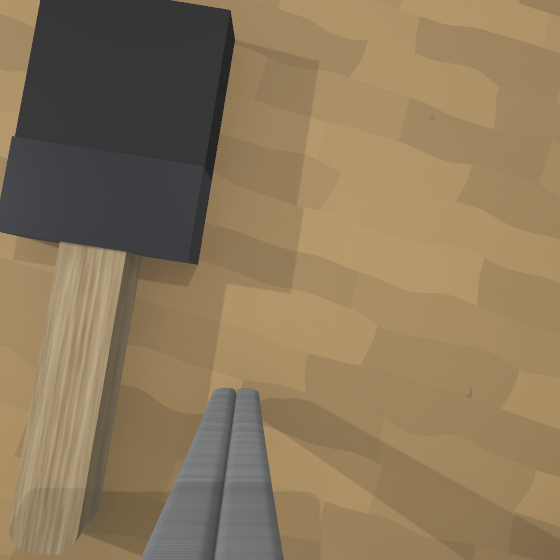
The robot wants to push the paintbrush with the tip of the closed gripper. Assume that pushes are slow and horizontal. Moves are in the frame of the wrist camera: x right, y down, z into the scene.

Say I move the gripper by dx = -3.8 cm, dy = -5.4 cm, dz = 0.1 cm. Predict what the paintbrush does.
It slides along with almost no turn.

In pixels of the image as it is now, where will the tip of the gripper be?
(106, 208)

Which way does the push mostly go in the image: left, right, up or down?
up
